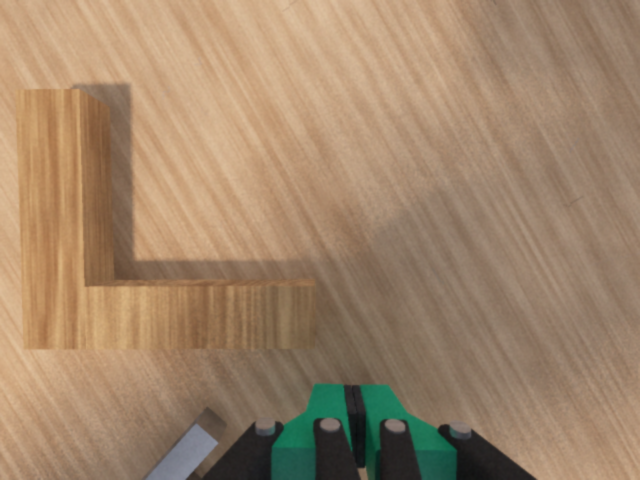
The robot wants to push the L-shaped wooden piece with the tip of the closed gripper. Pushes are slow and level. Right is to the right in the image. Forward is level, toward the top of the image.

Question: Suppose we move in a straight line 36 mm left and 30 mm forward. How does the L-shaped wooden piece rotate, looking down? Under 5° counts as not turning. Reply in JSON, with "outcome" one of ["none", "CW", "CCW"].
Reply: {"outcome": "CCW"}

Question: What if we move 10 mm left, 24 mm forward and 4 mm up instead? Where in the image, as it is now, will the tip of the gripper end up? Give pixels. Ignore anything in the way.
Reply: [319, 338]

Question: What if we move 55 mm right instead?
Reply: [525, 409]

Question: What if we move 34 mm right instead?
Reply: [457, 408]
